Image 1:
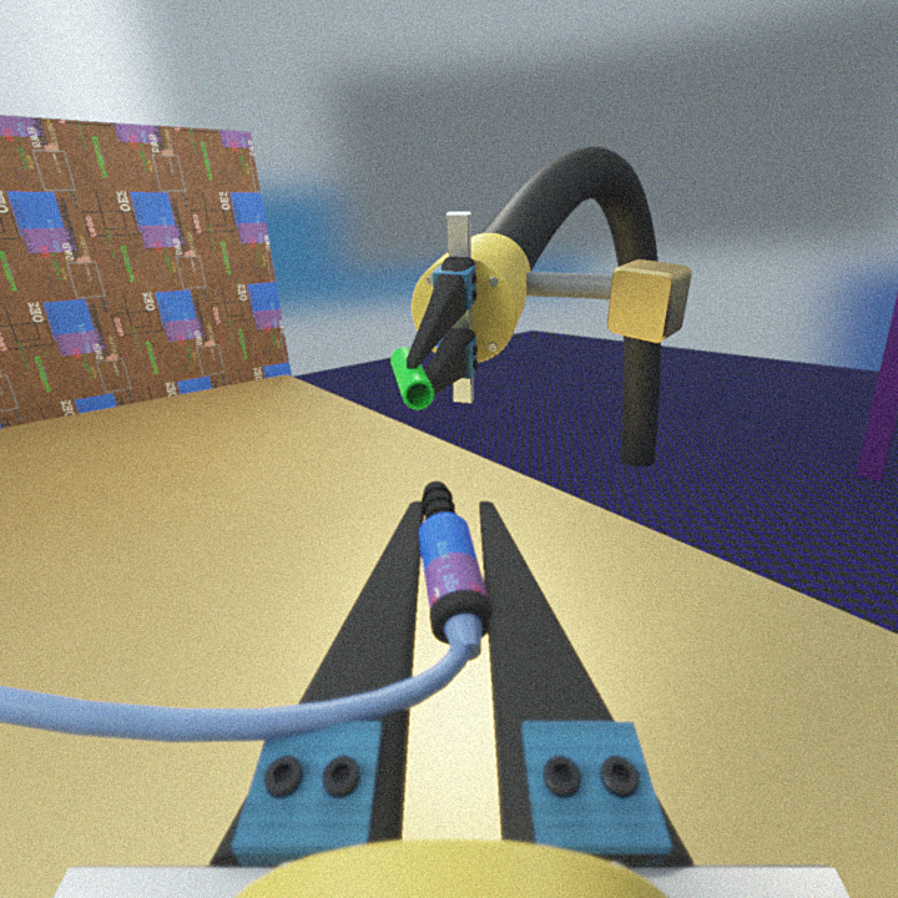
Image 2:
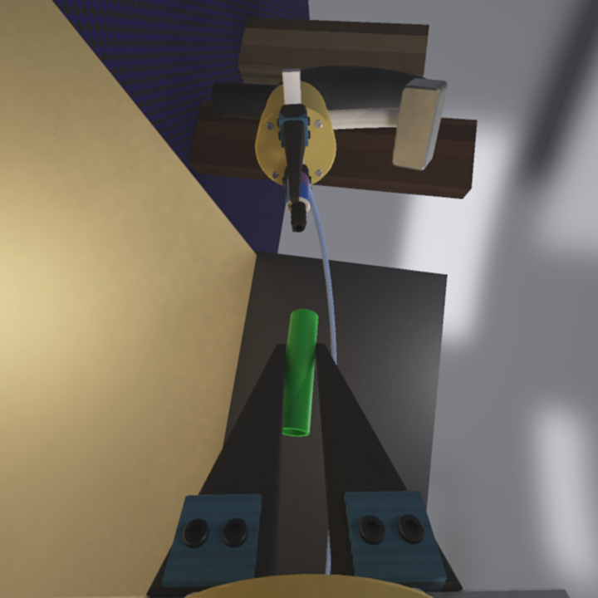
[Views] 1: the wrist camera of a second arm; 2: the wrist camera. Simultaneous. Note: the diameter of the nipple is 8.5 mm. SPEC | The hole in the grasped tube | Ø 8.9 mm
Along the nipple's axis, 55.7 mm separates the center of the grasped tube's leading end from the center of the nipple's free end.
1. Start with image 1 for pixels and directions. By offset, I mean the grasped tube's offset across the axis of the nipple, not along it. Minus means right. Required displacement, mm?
1 mm

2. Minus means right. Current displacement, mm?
-1 mm

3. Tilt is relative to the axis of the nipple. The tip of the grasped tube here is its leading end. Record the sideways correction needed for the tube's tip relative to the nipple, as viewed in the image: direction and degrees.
Left, 4°

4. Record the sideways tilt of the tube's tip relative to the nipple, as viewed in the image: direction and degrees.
Right, 4°

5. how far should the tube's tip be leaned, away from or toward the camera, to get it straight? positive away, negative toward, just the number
+6°

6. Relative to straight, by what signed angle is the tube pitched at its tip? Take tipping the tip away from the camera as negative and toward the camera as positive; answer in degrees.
+6°

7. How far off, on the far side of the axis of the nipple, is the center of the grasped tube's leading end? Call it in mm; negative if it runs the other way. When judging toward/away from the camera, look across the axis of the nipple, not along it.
-2

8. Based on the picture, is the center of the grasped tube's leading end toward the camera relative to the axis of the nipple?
yes

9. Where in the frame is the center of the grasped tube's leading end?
(418, 395)

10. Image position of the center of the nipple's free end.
(435, 490)

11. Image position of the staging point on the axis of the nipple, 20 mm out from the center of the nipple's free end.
(427, 451)

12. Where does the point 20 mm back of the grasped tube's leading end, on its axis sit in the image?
(411, 378)

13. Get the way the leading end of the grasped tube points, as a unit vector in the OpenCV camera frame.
[0.20, 0.41, -0.89]

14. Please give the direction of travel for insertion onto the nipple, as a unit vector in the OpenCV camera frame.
[0.15, 0.51, -0.85]

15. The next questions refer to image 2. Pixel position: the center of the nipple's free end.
(298, 227)

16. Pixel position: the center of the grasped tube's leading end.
(304, 315)

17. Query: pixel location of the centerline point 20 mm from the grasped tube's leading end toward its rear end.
(300, 360)

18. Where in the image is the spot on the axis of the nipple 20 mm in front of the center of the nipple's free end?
(299, 255)

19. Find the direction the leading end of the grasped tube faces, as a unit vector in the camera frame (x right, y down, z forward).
[0.09, -0.82, 0.56]

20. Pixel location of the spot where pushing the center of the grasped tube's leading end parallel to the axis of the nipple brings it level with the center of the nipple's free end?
(302, 226)

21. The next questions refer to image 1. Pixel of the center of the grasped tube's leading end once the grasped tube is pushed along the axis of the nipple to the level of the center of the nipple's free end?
(438, 485)
